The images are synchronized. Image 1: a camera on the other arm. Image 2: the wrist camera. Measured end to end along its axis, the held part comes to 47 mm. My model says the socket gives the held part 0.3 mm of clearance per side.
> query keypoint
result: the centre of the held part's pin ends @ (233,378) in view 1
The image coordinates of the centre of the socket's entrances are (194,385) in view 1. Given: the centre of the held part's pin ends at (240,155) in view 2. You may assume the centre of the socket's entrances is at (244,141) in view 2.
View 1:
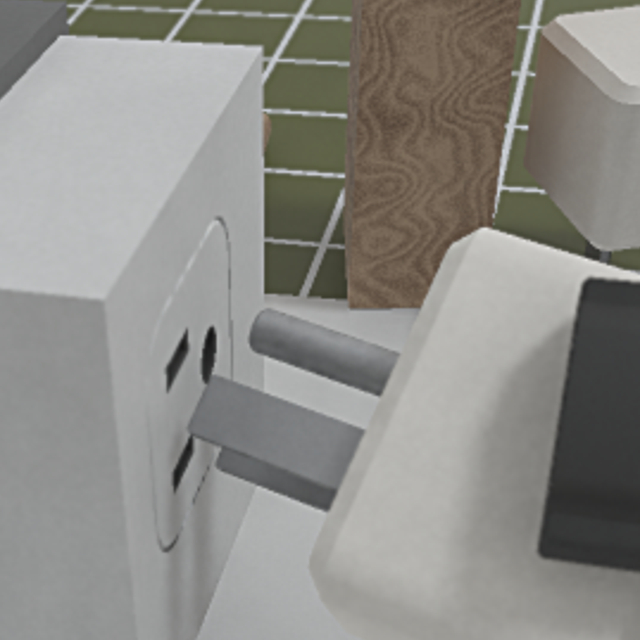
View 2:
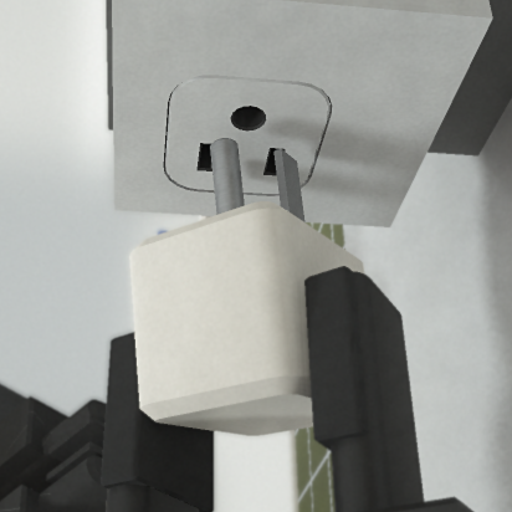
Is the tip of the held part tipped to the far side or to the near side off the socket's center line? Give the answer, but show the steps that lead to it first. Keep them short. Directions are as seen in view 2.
Tip at (240,155)
30 mm back along its center line: (258,317)
If it were straight, that would be at (243,301)
The difference has a component of 20.7 px to the far side
At about 3.04 px/mm, that's 20.7 / 3.04 = 6.8 mm
Its rear end leans asin(6.8 / 30) = 13° that way, so its tip points to the near side
Final answer: near side
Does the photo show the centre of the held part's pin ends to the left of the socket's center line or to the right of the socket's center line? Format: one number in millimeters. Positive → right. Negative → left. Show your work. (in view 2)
Tip at (240,155), socket at (244,141)
Gap along the axis ≈ 4.1 mm
Pushed straight in, it lands at (240,137)
Its miss has a component of 3.7 px left
Scale that way ≈ 5.55 px/mm
Offset = 3.7 / 5.55 = 0.7 mm
Final answer: -0.7
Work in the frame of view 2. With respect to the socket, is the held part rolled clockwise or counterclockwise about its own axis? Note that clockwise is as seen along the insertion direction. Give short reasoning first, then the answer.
Across its tip, its midline runs from (206,168) to (276,142)
Matched to the socket, that would run from (200,156) to (279,154)
So it's rolled about 38° counterclockwise
Final answer: counterclockwise
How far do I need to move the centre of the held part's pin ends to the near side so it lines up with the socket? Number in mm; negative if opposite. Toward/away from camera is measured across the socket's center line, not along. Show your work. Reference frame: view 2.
View 2: tip at (240,155), socket at (244,141)
View 1: tip at (233,378), socket at (194,385)
Let g be the gap along the axis, d the offset away from view 2's camera, and s the offset to the right in view 2
s ≈ -0.7 mm
In view 2 it looks 2.4 mm out along the axis: 0.75 g + 0.66 d = 2.4
In view 1 it looks 4.0 mm out along the axis: 0.97 g - 0.18 d + 0.17 s = 4.0
Solving: g = 4.1 mm, d = -1.0 mm
Final answer: -1.0
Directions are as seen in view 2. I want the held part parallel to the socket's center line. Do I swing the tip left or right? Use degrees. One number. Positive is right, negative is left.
5
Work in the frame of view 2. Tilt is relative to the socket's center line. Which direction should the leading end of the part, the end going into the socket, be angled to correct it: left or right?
right
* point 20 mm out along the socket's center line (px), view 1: (384,408)
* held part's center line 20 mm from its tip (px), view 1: (412,444)
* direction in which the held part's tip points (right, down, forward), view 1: [-0.87, -0.38, 0.30]
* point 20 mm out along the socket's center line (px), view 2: (245,232)
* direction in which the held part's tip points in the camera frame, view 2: [-0.09, -0.96, 0.26]
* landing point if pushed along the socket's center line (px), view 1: (196,374)
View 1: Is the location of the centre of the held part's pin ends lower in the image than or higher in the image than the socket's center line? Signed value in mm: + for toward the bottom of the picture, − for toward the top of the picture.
-1.1
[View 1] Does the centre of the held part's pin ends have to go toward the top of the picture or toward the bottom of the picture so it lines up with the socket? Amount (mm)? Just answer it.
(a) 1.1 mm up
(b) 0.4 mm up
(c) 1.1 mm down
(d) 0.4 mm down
c
